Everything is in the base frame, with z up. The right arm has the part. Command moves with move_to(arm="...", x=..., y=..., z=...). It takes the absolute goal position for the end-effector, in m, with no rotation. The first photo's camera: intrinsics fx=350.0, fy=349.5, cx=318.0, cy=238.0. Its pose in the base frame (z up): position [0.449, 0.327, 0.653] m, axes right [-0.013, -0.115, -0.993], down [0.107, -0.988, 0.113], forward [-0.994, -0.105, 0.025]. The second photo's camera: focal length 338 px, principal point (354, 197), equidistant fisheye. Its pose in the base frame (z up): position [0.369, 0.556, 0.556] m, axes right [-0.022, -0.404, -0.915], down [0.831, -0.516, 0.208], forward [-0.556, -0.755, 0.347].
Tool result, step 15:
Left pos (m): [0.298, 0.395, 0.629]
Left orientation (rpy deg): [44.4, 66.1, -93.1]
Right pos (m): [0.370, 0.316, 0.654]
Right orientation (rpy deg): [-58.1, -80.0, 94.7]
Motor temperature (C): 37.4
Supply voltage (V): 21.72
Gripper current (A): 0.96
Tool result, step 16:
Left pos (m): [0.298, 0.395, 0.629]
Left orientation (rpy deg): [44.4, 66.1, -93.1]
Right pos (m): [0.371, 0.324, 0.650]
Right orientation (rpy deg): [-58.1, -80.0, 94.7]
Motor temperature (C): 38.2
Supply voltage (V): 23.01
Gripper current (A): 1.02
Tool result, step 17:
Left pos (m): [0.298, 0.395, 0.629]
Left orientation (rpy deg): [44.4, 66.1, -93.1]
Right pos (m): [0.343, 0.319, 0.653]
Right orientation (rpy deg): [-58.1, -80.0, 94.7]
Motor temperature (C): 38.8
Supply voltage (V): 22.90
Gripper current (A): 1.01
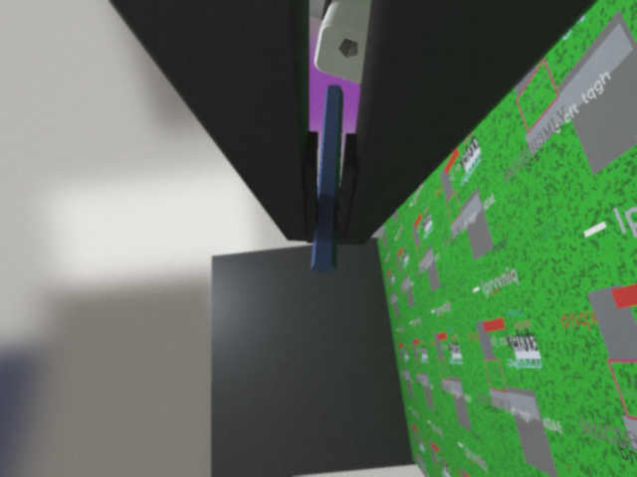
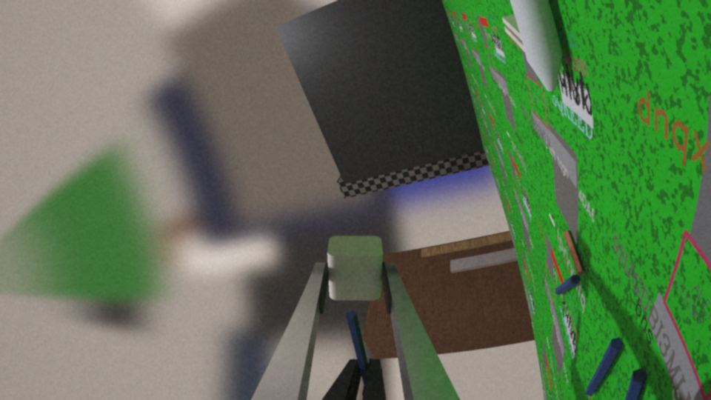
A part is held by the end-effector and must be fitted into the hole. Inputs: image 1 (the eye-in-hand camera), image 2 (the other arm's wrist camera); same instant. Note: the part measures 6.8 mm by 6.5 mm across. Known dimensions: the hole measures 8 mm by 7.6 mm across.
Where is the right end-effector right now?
[0.343, 0.319, 0.653]

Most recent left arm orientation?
[44.4, 66.1, -93.1]

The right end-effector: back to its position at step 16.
move_to(arm="right", x=0.371, y=0.324, z=0.650)
